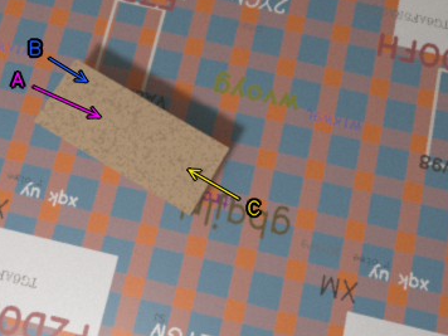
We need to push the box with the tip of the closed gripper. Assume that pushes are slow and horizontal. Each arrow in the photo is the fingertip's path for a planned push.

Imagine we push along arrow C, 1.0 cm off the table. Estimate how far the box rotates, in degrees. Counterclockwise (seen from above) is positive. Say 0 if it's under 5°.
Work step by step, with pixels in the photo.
The push goes from [238, 198] to [189, 170].
In the photo, it goes mostly left.
The center of mass is at [134, 137].
The push's line passes through the center of mass.
Pushing left, through the center of mass, slides it with almost no turn.
Answer: 0
